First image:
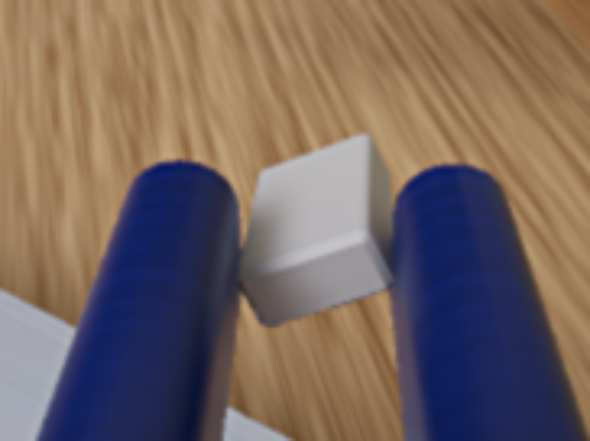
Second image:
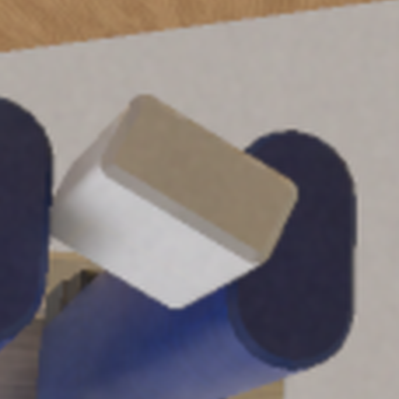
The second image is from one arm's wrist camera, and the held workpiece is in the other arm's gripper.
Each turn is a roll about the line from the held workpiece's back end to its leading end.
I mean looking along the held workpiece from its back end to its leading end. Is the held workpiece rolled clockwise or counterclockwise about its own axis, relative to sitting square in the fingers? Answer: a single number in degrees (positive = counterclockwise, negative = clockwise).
25
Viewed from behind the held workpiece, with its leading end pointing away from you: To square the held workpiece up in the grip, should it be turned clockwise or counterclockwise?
clockwise
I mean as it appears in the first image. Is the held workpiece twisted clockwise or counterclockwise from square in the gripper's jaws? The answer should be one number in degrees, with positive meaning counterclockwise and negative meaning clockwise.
25
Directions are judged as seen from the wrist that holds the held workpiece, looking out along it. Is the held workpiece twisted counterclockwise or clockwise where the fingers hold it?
counterclockwise
